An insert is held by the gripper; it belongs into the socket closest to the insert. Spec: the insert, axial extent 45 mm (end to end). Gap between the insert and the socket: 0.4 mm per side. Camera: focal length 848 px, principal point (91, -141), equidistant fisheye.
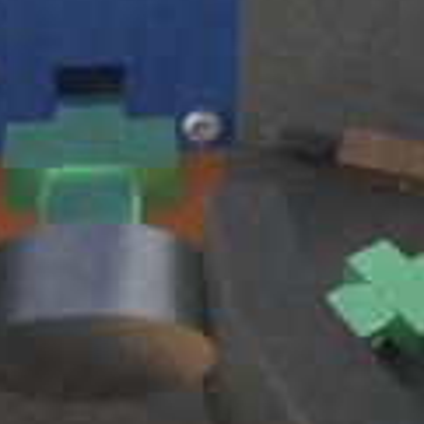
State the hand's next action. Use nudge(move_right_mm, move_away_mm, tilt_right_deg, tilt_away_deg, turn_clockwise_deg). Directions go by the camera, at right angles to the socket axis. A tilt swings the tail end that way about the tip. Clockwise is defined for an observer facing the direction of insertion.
nudge(-0.2, 0.0, 0, 0, 0)
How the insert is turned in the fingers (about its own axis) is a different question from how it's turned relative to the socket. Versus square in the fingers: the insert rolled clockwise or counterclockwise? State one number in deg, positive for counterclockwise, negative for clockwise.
2.6
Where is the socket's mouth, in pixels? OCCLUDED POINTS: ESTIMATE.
(89, 81)
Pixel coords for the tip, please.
(90, 118)
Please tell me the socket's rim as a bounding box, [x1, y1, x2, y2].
[53, 64, 125, 97]
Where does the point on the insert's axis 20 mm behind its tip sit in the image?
(91, 211)
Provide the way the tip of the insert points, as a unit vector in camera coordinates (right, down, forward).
[0.00, -0.35, 0.94]
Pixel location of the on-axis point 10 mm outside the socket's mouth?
(89, 119)
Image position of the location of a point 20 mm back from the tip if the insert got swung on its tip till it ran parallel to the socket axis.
(90, 211)
